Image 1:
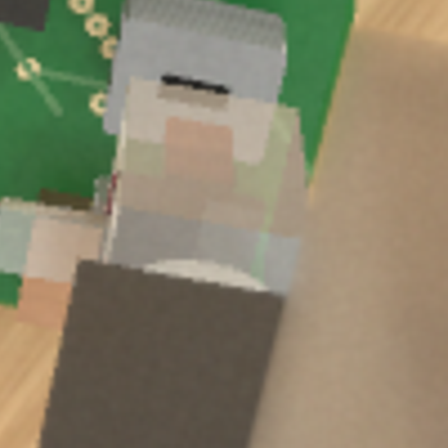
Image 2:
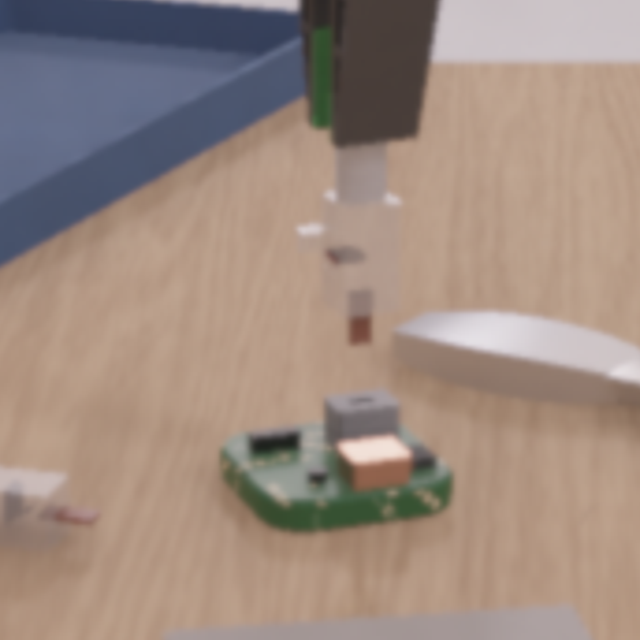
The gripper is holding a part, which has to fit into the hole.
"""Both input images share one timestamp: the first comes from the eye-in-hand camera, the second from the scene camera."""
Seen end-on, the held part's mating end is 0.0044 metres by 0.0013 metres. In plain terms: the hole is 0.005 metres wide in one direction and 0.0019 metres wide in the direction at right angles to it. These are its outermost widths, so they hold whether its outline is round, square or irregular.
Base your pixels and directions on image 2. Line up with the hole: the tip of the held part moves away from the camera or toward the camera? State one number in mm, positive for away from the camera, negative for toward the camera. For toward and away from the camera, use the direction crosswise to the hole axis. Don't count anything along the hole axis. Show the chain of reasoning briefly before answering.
Image 2: leading end at [360, 343], hole at [361, 400]
Image 1: leading end at [198, 129], hole at [194, 92]
Let g be the gap along the axis, d the offset away from image 2's camera, and s the offset to the right in image 2
s ≈ -0.4 mm
In image 2 it looks 10.2 mm out along the axis: 0.94 g + 0.34 d = 10.2
In image 1 it looks 2.4 mm out along the axis: 0.34 g - 0.79 d + 0.5 s = 2.4
Solving: g = 10.4 mm, d = 1.2 mm
Answer: -1.2
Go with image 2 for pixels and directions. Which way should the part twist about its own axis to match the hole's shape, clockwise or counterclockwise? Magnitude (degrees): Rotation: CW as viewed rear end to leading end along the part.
clockwise, 1°
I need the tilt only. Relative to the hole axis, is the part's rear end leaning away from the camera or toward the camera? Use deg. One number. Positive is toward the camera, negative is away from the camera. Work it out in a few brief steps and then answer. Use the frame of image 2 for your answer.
If it were straight, the part would be seen about 71° from end-on
It's seen about 71° from end-on
Its rear end leans 71 - 71 = 0°
Answer: 0
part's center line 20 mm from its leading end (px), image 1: [198, 256]
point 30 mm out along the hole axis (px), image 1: [192, 272]
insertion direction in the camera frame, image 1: [-0.01, -0.51, 0.86]
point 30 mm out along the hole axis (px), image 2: [363, 240]
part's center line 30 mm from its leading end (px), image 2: [361, 181]
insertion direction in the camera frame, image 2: [0.04, 0.90, 0.44]
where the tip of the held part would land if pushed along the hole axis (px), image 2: [359, 398]
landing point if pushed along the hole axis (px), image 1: [198, 76]
